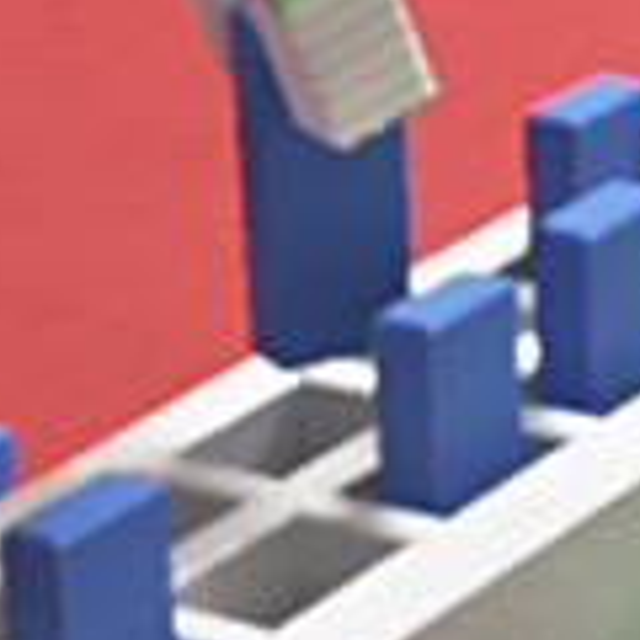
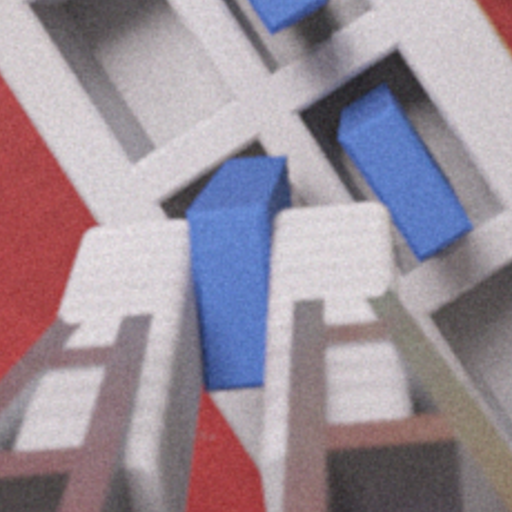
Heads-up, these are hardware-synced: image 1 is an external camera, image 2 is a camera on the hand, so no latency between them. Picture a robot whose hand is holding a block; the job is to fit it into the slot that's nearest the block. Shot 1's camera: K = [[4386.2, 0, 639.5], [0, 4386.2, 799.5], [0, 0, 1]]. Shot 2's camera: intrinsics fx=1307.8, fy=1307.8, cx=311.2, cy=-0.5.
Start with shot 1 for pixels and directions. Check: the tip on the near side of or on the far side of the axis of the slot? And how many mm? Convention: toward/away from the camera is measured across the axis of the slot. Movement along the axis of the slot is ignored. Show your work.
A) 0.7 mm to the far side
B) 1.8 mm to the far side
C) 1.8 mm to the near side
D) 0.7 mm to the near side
Tip at (333, 352), slot at (290, 425)
Gap along the axis ≈ 7.3 mm
Pushed straight in, it lands at (337, 419)
Its miss has a component of 2.7 px to the far side
Scale that way ≈ 3.85 px/mm
Offset = 2.7 / 3.85 = 0.7 mm
Final answer: A
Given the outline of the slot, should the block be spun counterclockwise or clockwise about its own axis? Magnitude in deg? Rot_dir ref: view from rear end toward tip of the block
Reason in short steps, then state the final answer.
Across its tip, its midline runs from (270, 367) to (395, 338)
Matched to the slot, that would run from (292, 376) to (373, 329)
So it's rolled about 28° clockwise
Final answer: Counterclockwise, 28°
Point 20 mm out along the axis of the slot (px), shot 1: (279, 238)
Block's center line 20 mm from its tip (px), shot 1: (322, 163)
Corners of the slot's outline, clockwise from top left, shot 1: (165, 450), (299, 373), (413, 400), (281, 478)
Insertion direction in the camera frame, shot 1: [0.02, 0.88, 0.47]
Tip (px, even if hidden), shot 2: (264, 225)
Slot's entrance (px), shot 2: (260, 254)
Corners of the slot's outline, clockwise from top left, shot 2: (157, 205), (258, 139), (365, 302), (263, 368)
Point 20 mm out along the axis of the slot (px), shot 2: (246, 292)
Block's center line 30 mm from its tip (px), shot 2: (240, 284)
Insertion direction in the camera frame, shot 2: [0.03, 0.00, 1.00]
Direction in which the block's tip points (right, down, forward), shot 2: [0.03, 0.00, 1.00]
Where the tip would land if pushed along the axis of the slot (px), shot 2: (268, 214)
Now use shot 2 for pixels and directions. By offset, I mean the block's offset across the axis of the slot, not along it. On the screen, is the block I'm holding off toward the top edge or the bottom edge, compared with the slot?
top
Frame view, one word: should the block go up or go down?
down
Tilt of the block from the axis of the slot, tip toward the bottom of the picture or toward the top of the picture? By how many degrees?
0°
